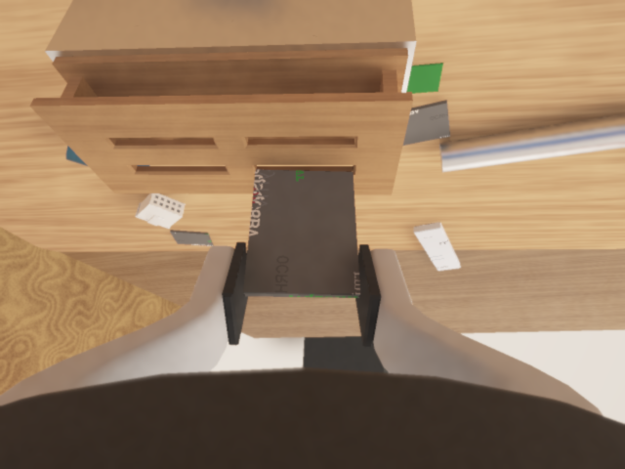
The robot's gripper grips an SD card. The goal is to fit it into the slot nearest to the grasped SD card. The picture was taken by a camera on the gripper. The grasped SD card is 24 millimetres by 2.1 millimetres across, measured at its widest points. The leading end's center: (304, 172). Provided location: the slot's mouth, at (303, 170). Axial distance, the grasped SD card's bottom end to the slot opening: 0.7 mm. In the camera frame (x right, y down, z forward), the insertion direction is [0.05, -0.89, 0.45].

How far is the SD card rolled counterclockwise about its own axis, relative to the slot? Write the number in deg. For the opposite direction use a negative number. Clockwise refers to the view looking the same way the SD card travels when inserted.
-5.5

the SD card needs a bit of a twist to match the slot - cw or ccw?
ccw

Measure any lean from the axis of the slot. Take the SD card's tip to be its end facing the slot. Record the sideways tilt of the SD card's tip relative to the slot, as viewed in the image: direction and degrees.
Left, 2.4°

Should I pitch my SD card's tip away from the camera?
No.

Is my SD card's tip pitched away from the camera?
Yes.

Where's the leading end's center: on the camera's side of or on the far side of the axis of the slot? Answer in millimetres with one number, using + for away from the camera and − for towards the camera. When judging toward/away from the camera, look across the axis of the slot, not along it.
0.0
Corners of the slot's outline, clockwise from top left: (253, 166), (353, 166), (353, 173), (255, 173)
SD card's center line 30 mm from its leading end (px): (302, 286)
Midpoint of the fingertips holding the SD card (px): (302, 266)
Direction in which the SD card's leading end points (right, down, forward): [0.00, -0.87, 0.49]
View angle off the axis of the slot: 53.7°
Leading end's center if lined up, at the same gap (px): (303, 172)
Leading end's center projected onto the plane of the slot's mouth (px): (304, 170)
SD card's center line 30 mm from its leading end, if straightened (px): (296, 288)
